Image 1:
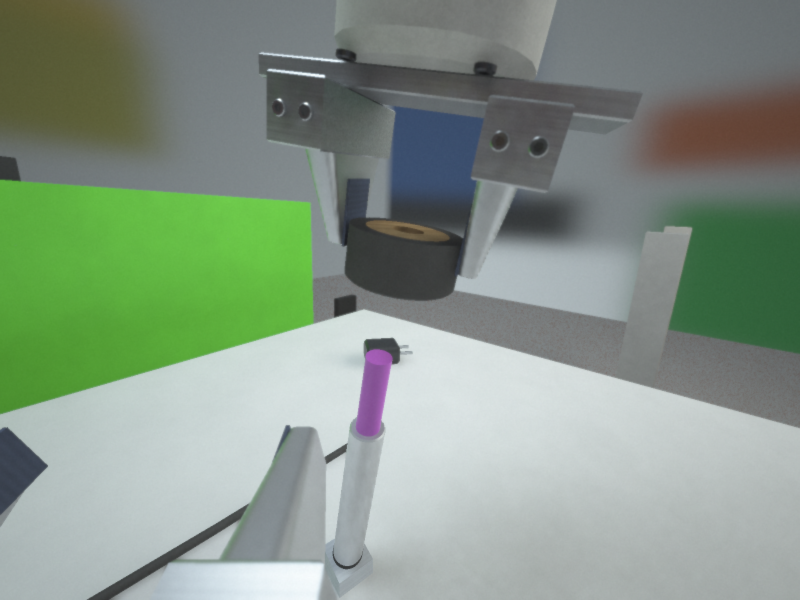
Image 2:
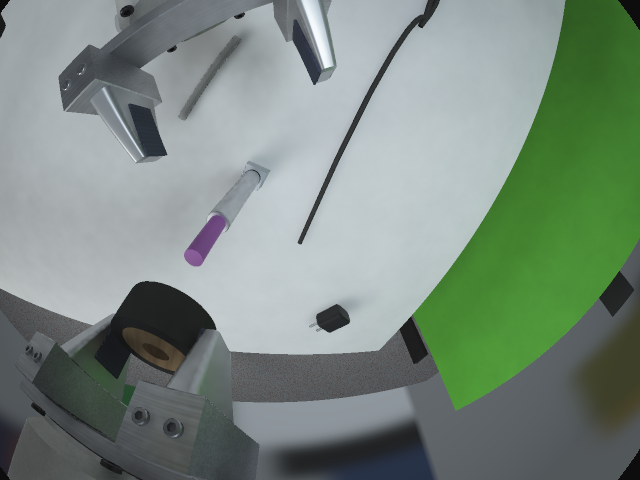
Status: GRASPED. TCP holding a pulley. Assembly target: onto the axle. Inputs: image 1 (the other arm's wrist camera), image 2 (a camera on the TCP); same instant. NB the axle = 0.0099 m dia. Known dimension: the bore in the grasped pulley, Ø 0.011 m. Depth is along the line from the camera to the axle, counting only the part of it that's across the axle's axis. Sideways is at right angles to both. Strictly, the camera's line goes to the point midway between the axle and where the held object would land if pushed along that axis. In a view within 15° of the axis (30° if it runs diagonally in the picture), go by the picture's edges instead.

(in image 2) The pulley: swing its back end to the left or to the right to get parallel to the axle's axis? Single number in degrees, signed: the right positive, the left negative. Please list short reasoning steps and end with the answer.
Leading end at (172, 315)
10 mm back along its center line: (162, 335)
If it were straight, that would be at (162, 335)
The difference has a component of 0.5 px to the right
At about 2.66 px/mm, that's 0.5 / 2.66 = 0.2 mm
Its back end leans asin(0.2 / 10) = 1° that way, so its leading end points to the left
Answer: -1

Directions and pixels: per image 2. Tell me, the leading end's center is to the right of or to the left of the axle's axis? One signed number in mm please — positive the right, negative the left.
4.8

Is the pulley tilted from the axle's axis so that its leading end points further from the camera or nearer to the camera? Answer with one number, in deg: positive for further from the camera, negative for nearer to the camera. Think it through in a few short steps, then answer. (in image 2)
If it were straight, the pulley would be seen about 60° from end-on
It's seen about 61° from end-on
Its back end leans 61 - 60 = 1° further from the camera, so its leading end points nearer to the camera
Answer: -1

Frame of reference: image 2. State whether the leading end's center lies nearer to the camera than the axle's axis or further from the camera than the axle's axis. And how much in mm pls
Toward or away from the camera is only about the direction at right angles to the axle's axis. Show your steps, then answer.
Image 2: leading end at (172, 315), axle at (193, 258)
Image 1: leading end at (399, 279), axle at (379, 357)
Let g be the gap along the axis, d the offset away from image 2's camera, and s the offset to the right in image 2
s ≈ 4.8 mm
In image 2 it looks 24.5 mm out along the axis: 0.72 g + 0.69 d - 0.02 s = 24.5
In image 1 it looks 2.7 mm across the axis (right is positive): 0.88 d - 0.48 s = 2.7
Solving: g = 28.7 mm, d = 5.7 mm
Answer: Further, 5.7 mm
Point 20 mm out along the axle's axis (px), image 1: (387, 308)
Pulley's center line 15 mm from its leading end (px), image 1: (406, 237)
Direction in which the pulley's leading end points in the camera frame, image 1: [-0.17, 0.92, 0.35]
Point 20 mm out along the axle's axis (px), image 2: (174, 287)
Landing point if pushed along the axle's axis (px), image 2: (197, 270)
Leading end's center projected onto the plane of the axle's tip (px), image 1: (387, 348)
